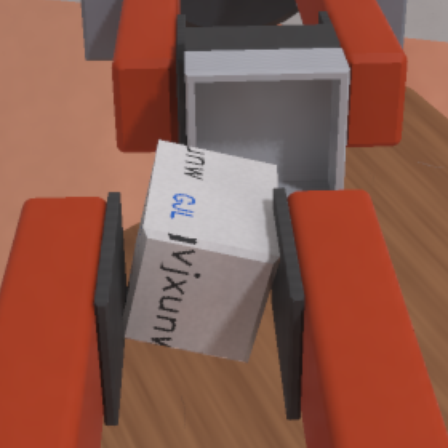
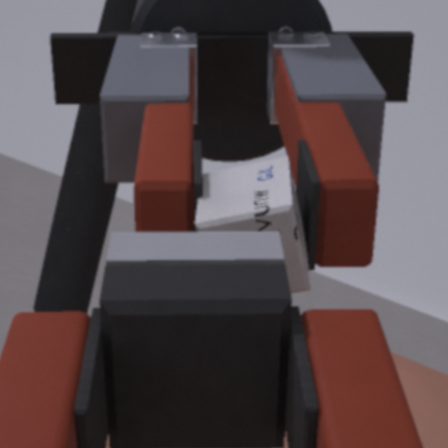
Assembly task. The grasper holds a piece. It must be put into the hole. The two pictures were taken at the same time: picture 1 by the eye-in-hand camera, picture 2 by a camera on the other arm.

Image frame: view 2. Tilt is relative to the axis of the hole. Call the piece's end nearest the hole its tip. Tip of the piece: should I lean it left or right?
Right.
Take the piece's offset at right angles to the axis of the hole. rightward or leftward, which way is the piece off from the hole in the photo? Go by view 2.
rightward
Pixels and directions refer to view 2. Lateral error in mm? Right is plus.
11.0 mm
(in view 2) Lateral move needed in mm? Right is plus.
-11.0 mm
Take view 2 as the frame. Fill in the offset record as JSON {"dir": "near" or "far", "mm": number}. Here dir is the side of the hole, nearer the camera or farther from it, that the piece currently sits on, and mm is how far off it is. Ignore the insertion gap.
{"dir": "far", "mm": 1.4}
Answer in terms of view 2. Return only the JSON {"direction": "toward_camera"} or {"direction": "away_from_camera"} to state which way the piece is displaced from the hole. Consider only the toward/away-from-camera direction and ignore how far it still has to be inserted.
{"direction": "away_from_camera"}
